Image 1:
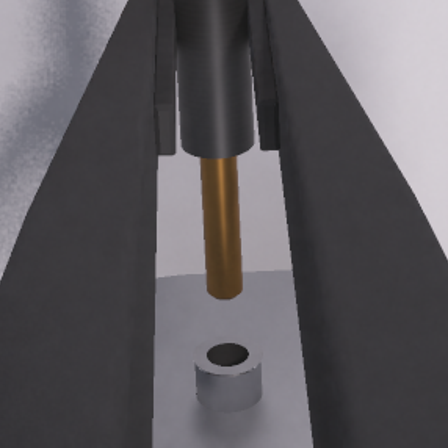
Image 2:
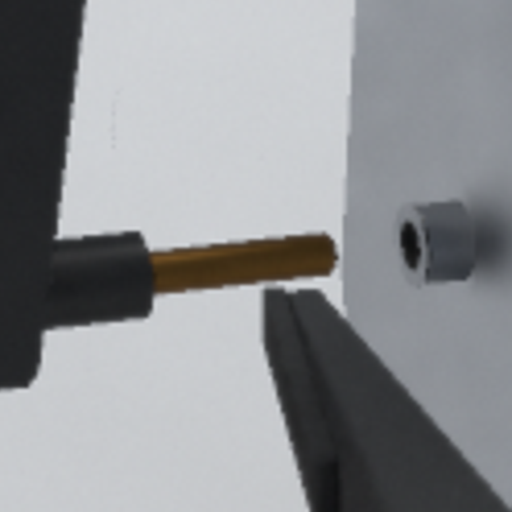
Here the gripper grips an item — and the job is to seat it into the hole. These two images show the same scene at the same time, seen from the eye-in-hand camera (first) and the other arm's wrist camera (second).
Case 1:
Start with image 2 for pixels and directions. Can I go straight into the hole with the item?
Yes. It's lined up and straight, so guide it straight in.
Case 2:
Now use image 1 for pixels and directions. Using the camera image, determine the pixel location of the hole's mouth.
(227, 355)
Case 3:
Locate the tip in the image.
(225, 293)
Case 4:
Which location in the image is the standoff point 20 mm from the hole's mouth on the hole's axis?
(220, 190)
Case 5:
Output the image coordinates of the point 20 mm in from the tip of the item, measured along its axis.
(216, 125)
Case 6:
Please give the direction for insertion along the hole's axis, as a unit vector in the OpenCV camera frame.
[0.04, 0.97, 0.26]
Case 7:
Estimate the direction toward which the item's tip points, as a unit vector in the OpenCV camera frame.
[0.05, 0.97, 0.26]
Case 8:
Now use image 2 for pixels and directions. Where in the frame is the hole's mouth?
(411, 245)
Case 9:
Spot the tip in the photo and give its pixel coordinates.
(332, 253)
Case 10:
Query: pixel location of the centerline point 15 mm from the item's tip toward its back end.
(173, 270)
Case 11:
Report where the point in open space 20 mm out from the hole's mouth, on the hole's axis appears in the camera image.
(201, 268)
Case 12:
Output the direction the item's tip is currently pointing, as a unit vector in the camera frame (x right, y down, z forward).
[0.97, -0.09, 0.23]
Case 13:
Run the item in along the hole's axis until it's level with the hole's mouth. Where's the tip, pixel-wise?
(411, 244)
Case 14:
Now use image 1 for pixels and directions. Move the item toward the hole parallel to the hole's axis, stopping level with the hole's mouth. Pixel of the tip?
(227, 355)
